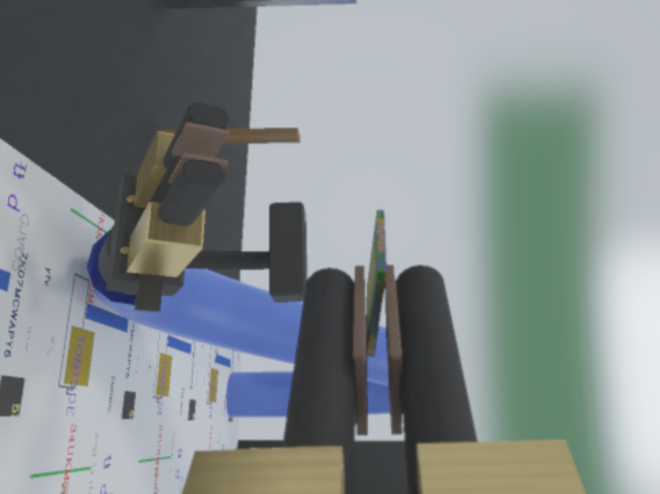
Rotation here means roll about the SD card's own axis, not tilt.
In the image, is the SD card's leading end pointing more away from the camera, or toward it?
Away
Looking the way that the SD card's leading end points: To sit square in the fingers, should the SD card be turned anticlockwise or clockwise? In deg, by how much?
Anticlockwise, 8.1°
